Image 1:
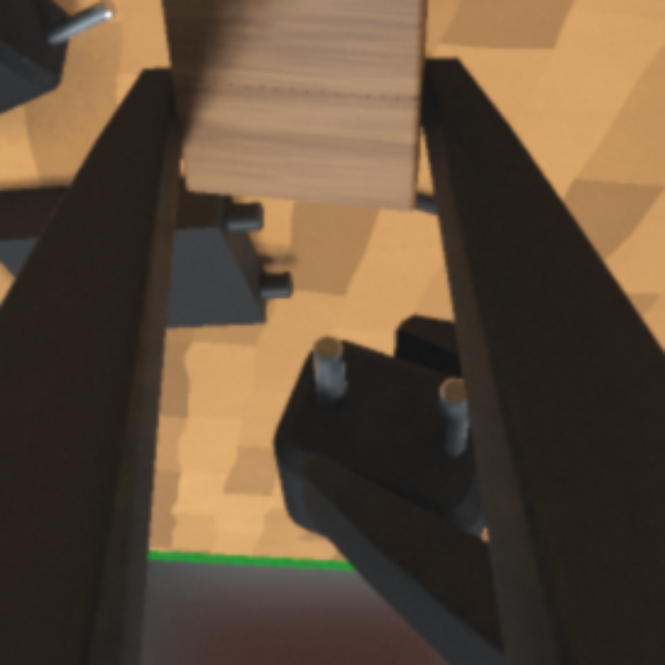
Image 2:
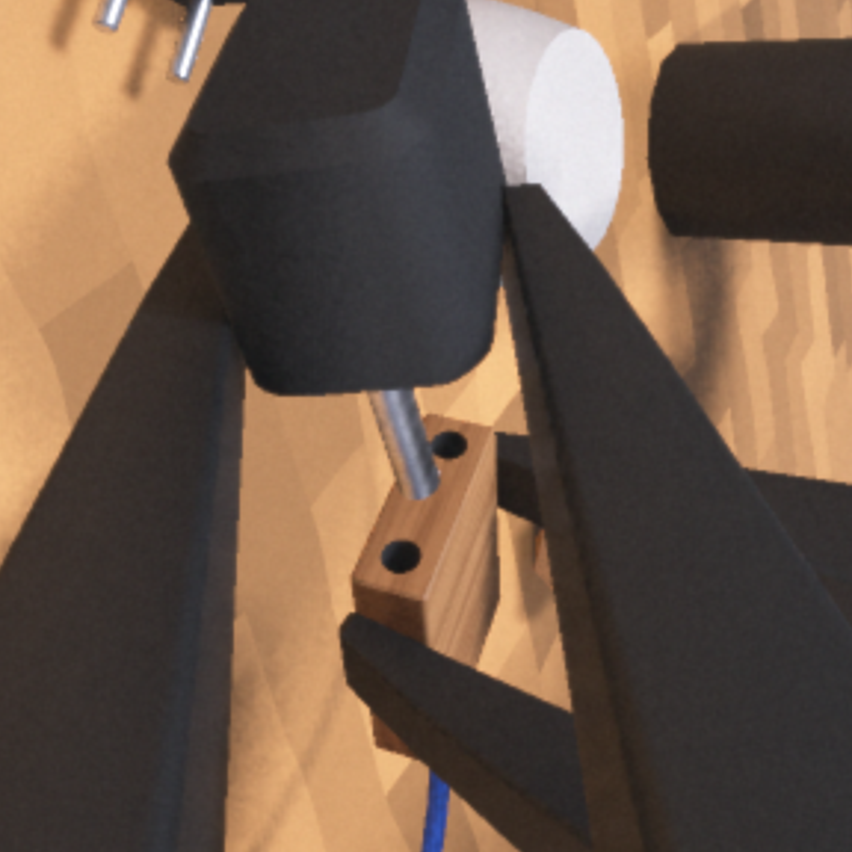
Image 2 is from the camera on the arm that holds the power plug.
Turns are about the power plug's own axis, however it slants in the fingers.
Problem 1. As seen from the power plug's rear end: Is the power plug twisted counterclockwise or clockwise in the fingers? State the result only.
clockwise
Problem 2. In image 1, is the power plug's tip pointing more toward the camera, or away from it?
toward
